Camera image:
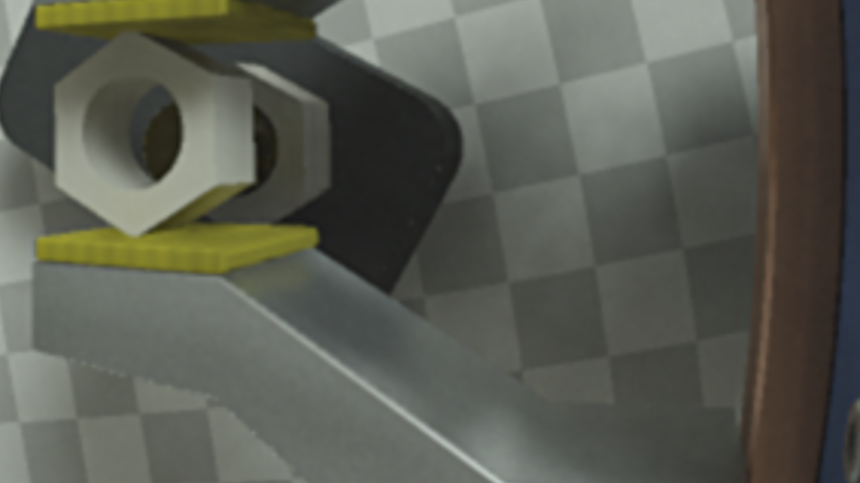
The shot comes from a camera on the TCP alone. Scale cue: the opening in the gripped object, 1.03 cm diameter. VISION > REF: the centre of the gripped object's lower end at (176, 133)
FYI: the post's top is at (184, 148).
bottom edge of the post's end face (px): (183, 197)
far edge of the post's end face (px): (141, 147)
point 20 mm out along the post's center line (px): (69, 149)
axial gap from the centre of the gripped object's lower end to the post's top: 2.0 mm
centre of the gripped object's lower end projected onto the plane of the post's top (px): (185, 133)

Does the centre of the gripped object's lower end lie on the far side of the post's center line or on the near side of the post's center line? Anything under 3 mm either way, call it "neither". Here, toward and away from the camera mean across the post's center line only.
neither

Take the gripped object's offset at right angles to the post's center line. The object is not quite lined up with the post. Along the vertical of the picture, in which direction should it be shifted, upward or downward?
Downward

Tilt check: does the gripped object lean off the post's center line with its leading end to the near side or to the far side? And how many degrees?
0°
